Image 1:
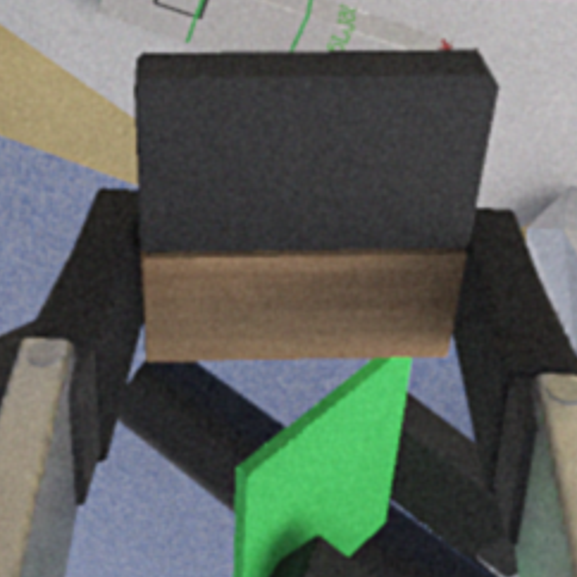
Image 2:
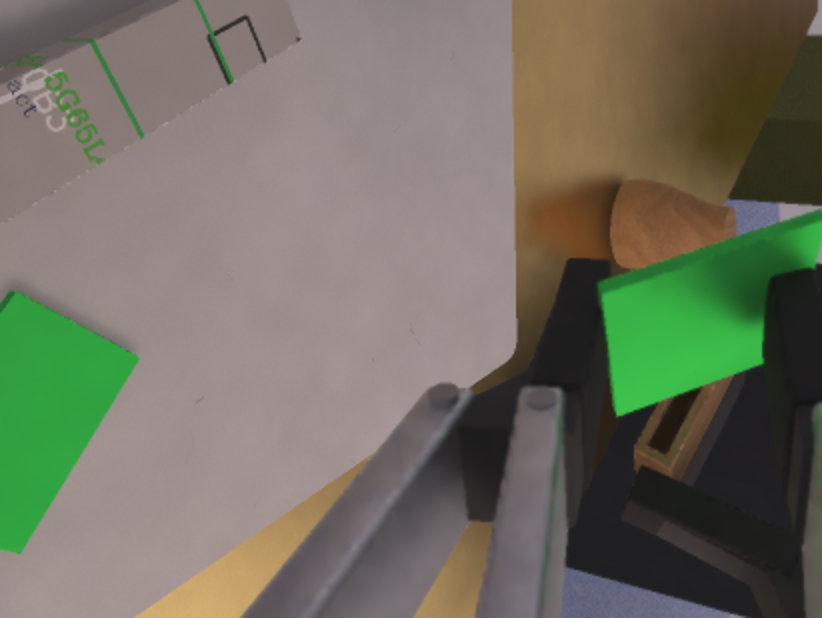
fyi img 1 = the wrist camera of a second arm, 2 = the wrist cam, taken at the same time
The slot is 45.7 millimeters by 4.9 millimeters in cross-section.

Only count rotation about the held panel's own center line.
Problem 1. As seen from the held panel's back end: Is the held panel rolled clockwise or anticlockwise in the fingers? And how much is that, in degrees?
Anticlockwise, 24°
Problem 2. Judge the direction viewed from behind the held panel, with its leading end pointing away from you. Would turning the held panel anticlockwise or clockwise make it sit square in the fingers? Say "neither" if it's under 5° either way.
Clockwise
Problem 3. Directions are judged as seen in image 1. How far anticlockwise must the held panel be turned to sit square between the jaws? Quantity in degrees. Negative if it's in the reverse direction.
24
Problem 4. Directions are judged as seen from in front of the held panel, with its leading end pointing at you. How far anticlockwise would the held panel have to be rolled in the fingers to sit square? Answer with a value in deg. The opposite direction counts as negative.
24
